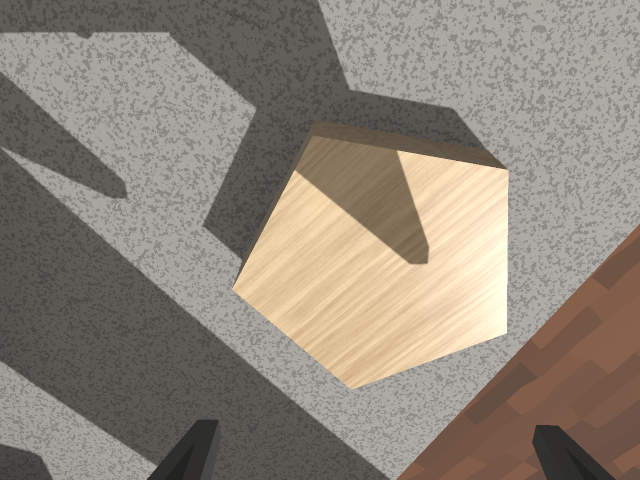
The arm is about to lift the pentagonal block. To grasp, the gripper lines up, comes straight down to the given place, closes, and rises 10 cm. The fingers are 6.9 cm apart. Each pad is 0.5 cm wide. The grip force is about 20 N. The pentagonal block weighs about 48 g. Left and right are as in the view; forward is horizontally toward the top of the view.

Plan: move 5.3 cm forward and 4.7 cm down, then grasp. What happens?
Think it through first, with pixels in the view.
Open fingertips: (240, 139) and (506, 140)
Their height above the table: 1.1 cm
Way in: clear.
The fingers overlap it by 0.8 cm from their tips.
They meet a corner or a slope.
That's too steep for friction to hold.
Answer: It slips out as the fingers close.
